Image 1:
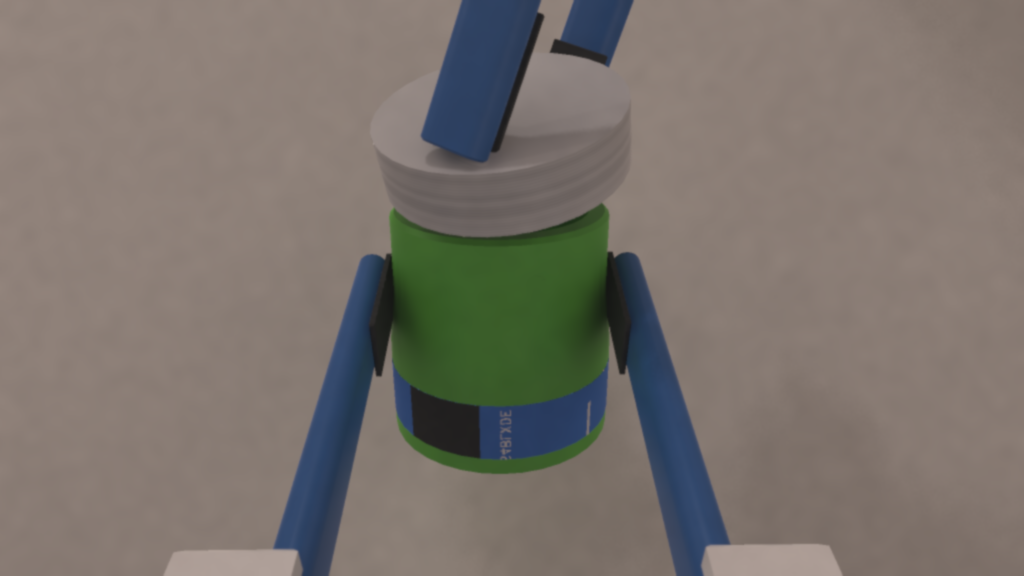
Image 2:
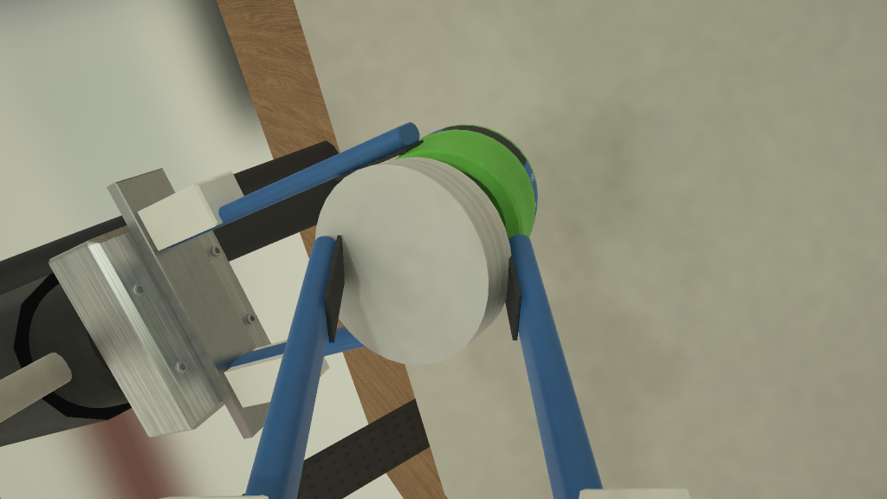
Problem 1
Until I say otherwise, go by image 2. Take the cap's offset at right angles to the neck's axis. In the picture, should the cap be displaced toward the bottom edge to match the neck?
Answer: No
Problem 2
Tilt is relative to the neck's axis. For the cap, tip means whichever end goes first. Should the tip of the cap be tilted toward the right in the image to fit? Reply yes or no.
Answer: no
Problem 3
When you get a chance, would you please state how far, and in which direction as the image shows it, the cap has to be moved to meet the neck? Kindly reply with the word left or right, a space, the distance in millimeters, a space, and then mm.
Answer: right 2 mm
